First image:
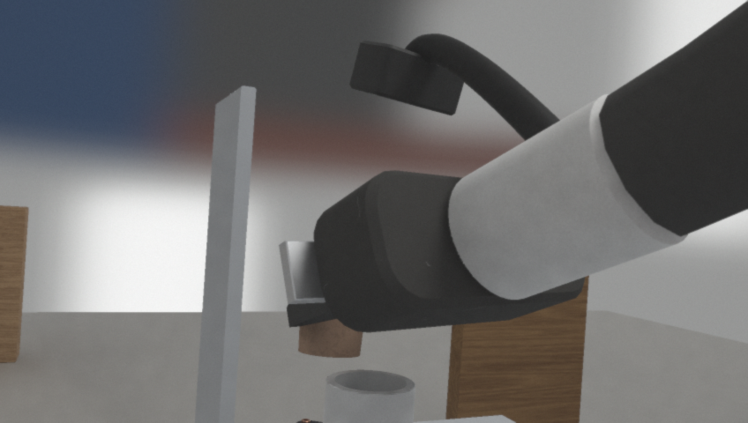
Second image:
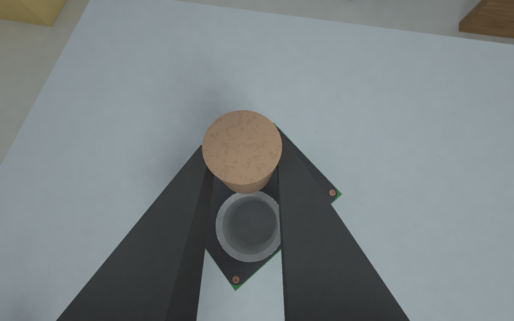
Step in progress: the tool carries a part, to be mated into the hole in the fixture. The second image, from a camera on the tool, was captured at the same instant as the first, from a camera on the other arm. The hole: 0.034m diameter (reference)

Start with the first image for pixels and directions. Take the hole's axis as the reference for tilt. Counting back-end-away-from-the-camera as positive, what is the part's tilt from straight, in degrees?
4.8 degrees
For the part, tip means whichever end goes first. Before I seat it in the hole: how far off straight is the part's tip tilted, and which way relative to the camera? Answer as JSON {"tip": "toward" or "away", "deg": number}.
{"tip": "toward", "deg": 4.8}
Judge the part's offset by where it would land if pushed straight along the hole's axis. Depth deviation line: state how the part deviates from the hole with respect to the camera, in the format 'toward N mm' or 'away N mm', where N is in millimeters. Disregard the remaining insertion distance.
away 26 mm
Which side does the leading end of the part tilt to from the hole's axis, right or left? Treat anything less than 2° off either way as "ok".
ok
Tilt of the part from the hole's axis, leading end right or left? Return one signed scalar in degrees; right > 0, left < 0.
-1.1
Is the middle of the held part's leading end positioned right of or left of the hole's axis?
Left
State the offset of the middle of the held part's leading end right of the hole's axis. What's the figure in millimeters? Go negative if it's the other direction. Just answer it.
-21
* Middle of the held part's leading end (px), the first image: [329, 352]
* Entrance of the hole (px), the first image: [370, 381]
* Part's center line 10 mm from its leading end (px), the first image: [331, 332]
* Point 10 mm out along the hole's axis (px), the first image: [372, 359]
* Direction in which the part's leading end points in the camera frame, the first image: [-0.08, 0.99, -0.08]
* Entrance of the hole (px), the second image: [249, 224]
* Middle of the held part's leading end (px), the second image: [246, 168]
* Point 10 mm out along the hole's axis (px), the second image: [248, 225]
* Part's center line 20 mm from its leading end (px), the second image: [244, 158]
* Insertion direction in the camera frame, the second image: [0.06, 0.25, 0.97]
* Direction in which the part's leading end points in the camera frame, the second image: [0.00, 0.30, 0.95]
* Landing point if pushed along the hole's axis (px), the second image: [247, 170]
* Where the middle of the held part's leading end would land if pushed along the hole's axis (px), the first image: [328, 365]
